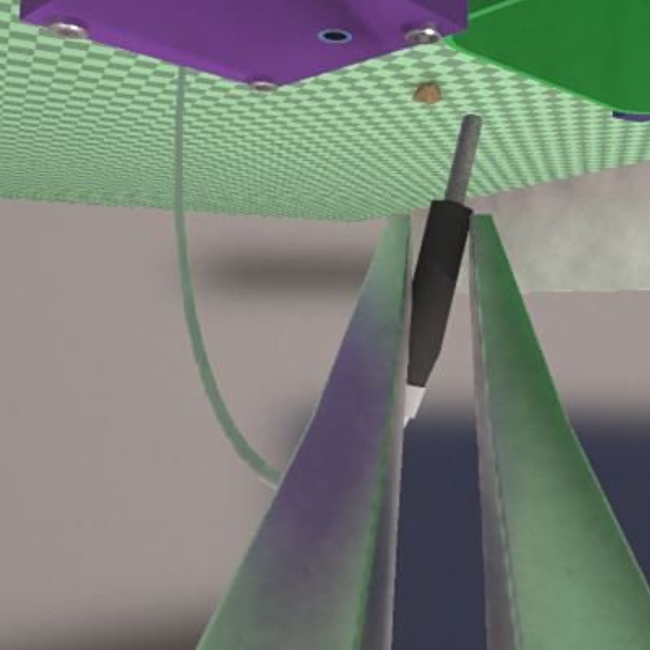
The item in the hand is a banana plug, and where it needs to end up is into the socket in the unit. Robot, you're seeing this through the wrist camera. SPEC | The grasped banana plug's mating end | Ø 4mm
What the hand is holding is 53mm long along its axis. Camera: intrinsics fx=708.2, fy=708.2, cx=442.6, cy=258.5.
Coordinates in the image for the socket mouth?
(335, 36)

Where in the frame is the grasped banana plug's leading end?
(473, 116)

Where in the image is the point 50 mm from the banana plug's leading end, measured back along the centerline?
(414, 368)

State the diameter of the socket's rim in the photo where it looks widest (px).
24 px

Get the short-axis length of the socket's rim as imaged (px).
9 px

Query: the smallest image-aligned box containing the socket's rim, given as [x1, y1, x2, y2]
[322, 31, 347, 40]

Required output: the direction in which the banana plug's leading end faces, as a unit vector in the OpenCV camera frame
[0.23, -0.97, 0.07]

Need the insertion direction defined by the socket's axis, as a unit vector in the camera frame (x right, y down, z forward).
[0.00, -1.00, 0.06]

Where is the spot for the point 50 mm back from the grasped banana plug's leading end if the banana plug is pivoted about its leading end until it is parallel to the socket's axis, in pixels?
(474, 375)

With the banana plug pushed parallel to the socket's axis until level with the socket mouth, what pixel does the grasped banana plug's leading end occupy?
(473, 62)

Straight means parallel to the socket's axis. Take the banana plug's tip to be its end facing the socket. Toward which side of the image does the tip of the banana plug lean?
Right

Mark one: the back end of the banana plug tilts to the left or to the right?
left

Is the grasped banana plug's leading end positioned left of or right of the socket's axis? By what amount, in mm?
right, 25.6 mm

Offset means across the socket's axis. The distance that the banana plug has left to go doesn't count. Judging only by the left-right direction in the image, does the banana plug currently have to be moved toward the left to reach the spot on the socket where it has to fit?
Yes

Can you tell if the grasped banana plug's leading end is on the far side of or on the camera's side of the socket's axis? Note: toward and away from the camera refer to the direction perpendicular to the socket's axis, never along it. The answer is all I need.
far side

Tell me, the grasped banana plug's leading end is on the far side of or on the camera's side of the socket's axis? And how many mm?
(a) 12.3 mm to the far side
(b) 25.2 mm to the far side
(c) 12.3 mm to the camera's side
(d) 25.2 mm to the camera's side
a
